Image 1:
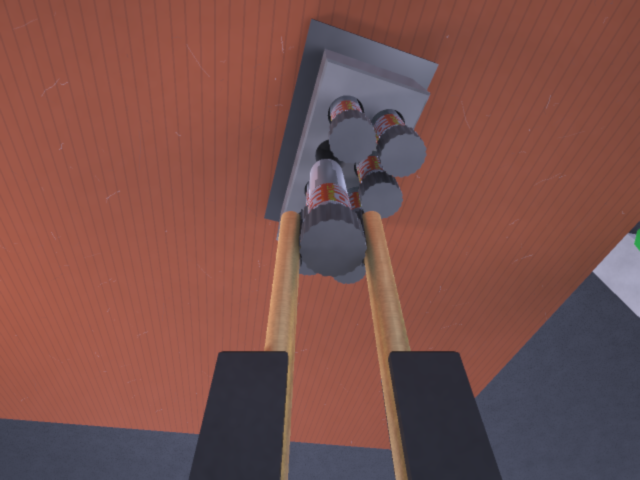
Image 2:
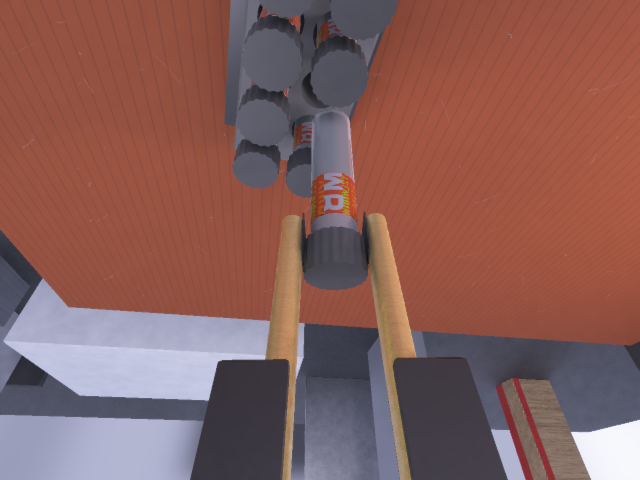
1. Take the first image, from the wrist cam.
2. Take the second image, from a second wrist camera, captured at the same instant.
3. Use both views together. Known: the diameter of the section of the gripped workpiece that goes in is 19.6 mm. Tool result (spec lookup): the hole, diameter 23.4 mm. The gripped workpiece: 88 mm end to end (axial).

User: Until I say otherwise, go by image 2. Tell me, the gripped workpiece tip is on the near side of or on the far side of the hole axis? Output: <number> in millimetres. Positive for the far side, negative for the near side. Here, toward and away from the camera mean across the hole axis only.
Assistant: 1.7
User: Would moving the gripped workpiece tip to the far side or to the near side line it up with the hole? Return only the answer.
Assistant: Near side
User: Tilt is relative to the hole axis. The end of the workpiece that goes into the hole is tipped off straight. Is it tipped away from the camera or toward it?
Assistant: toward
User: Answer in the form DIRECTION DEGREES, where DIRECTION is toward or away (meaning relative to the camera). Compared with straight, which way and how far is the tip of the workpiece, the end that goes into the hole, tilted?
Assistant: toward 7
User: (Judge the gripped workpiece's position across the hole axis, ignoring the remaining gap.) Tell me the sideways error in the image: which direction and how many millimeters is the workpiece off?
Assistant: Right, 4.8 mm
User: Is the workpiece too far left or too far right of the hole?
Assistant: right
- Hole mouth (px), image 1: (332, 155)
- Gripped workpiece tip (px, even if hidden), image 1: (326, 174)
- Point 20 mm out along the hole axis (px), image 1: (333, 167)
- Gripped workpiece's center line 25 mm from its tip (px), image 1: (327, 189)
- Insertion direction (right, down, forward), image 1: [0.00, -0.59, 0.81]
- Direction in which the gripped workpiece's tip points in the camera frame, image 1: [0.00, -0.48, 0.88]
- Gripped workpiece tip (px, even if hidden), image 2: (330, 123)
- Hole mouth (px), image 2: (321, 89)
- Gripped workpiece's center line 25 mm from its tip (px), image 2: (331, 158)
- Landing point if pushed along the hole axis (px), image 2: (329, 92)
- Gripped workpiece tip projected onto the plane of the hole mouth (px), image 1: (325, 153)
